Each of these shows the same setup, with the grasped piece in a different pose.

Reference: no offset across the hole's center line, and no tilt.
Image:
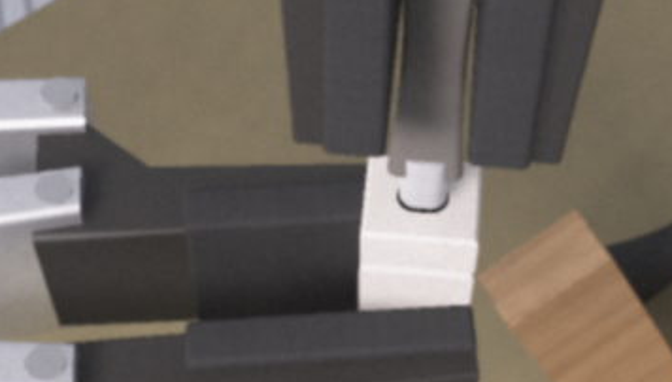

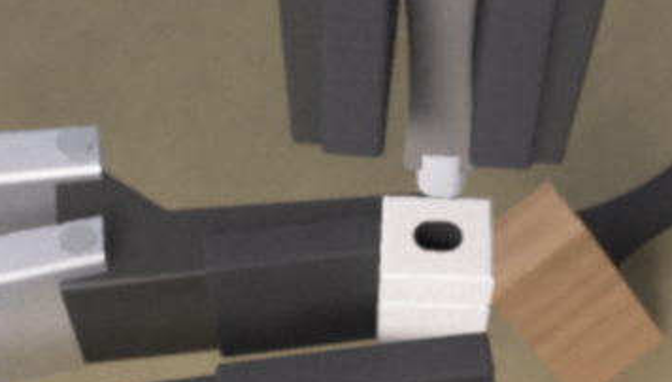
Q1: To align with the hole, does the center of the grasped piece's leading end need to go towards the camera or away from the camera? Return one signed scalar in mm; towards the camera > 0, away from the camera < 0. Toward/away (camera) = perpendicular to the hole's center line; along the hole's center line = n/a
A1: 1.2

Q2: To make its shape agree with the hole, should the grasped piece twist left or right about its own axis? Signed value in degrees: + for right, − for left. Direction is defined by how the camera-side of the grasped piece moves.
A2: 3.6

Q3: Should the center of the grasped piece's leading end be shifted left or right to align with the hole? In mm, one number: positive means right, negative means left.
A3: 0.2

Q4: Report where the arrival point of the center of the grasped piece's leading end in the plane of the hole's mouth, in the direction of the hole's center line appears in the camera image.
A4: (437, 227)

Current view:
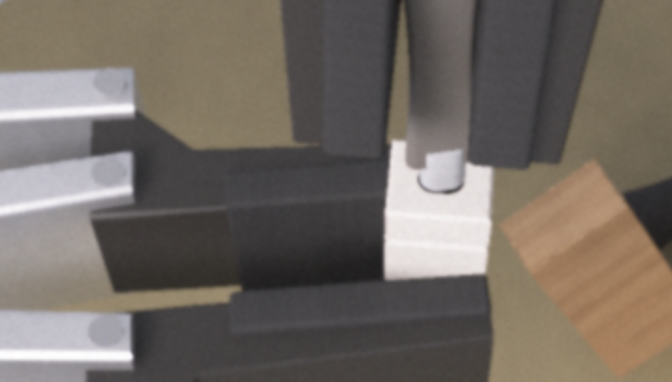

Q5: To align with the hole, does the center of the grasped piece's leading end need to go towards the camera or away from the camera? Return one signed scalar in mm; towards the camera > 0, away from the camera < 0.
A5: -9.2

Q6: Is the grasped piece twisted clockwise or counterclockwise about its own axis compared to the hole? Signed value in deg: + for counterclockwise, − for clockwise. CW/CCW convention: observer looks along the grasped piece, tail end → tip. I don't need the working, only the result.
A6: 12.5

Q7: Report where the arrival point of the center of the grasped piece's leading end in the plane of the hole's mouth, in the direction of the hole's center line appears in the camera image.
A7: (438, 242)

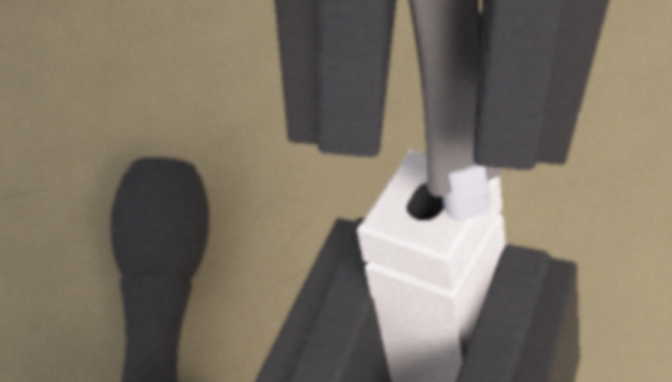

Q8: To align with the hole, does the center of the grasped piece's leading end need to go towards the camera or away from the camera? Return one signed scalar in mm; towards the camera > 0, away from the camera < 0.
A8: -1.7

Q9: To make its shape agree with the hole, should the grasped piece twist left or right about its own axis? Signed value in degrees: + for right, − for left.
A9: 44.6

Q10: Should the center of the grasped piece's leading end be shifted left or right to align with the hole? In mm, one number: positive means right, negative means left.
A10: -4.3

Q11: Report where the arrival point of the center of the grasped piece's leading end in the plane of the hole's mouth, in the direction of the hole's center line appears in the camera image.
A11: (468, 207)

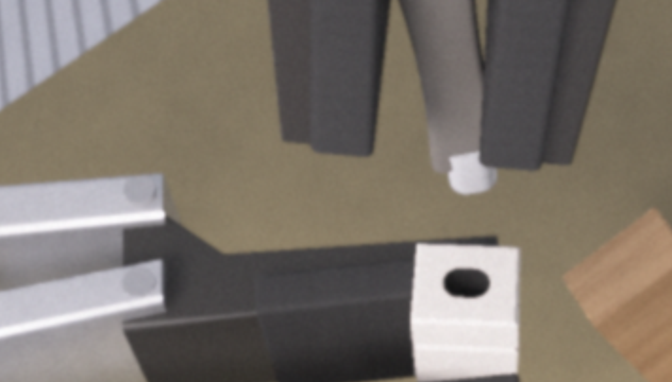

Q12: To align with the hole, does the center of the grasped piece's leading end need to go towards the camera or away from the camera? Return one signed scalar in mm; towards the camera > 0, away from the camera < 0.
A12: 2.0

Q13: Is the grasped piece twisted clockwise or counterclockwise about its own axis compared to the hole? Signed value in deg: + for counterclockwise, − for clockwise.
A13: 9.9

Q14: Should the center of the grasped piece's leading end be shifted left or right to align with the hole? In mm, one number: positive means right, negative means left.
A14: -1.2

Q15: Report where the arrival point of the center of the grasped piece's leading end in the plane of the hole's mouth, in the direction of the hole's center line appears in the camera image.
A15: (476, 268)

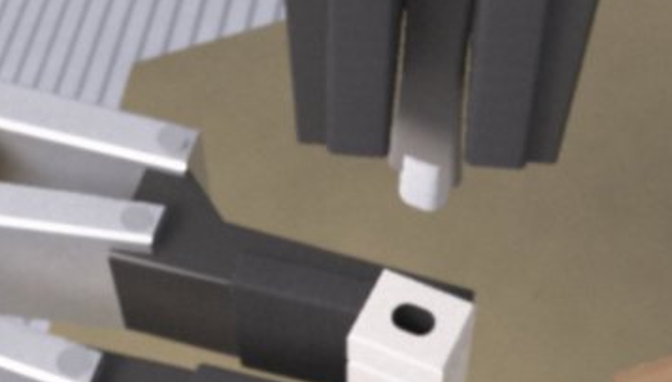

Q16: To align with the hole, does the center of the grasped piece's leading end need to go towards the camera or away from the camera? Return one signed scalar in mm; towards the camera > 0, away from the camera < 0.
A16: -0.3

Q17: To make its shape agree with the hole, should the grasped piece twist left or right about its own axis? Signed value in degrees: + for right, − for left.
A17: 0.0

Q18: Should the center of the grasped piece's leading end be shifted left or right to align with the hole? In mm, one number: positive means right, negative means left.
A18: 0.1

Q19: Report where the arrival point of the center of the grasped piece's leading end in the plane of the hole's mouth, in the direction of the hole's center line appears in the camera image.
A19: (412, 321)

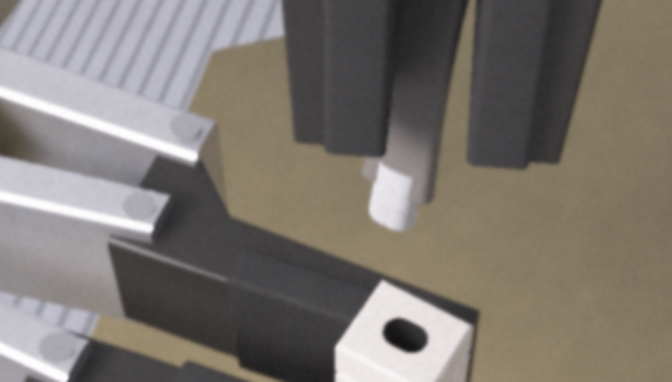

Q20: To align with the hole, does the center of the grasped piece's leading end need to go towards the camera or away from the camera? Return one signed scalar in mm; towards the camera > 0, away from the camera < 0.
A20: 2.0

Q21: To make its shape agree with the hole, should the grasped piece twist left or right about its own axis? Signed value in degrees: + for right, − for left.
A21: 0.1

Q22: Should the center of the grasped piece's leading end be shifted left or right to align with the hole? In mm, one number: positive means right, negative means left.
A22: 2.4

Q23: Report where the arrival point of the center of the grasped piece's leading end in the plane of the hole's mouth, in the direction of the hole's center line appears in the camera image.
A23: (386, 319)

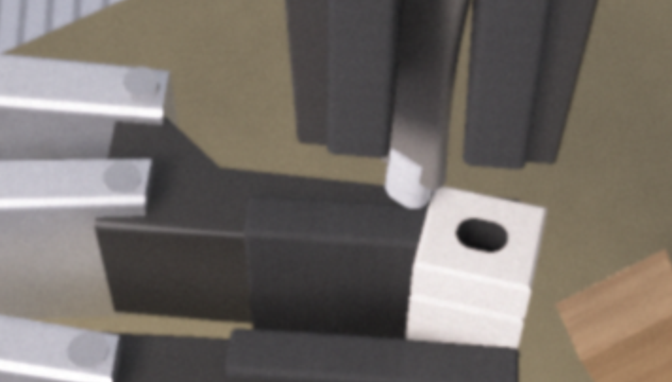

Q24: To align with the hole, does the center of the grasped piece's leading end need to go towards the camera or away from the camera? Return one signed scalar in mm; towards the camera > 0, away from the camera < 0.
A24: 4.1

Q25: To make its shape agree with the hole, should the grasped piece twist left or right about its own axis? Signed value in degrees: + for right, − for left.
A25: 22.8

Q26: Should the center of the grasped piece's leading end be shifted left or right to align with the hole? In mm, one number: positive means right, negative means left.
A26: 8.8

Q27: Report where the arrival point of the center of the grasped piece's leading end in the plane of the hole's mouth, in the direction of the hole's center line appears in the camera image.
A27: (407, 194)
